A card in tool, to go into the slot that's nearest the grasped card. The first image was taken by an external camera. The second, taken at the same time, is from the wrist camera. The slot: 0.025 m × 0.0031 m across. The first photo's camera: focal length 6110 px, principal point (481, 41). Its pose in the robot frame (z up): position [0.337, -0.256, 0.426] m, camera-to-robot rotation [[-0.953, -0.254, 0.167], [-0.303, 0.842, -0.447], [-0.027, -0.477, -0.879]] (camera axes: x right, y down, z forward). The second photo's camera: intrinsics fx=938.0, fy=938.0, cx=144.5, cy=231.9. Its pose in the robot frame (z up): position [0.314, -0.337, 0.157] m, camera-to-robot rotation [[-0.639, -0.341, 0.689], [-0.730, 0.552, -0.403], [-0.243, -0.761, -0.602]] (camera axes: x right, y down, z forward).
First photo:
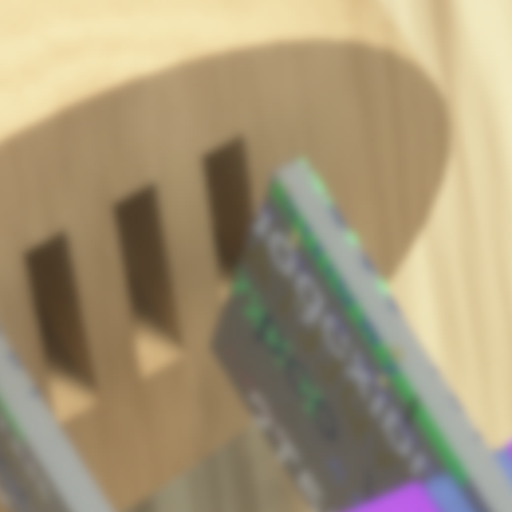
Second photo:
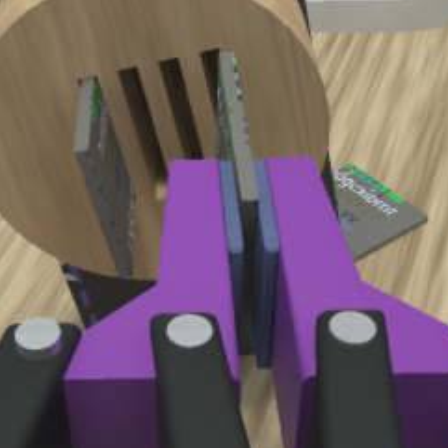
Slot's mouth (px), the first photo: (235, 234)
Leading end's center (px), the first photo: (252, 252)
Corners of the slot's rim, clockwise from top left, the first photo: (200, 155), (244, 132), (267, 309), (226, 331)
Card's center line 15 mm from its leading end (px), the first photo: (375, 444)
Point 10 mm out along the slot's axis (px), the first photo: (314, 355)
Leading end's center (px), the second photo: (223, 117)
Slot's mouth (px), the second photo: (225, 119)
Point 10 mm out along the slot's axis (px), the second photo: (229, 155)
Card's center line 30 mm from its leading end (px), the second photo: (244, 257)
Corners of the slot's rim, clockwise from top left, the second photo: (199, 52), (219, 47), (249, 181), (230, 184)
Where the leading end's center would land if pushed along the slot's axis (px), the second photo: (222, 108)
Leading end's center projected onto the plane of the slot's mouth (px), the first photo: (232, 220)
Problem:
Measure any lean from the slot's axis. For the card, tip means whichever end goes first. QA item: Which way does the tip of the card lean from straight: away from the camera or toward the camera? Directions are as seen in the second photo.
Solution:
The tip leans 6° toward the camera.
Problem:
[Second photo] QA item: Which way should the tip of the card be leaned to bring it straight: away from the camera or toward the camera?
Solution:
The tip should be leaned 6° away from the camera.
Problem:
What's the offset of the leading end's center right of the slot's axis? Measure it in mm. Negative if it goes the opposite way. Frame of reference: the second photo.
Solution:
-0.3
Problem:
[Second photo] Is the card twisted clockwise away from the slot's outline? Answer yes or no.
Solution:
Yes
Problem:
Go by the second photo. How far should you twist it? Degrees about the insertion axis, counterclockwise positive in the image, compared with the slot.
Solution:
+12
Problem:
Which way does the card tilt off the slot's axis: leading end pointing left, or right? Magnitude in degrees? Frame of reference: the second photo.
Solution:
Left, 1°
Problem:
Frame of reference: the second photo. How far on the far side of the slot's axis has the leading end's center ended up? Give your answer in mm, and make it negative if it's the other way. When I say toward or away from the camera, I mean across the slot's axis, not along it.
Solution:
-2.1
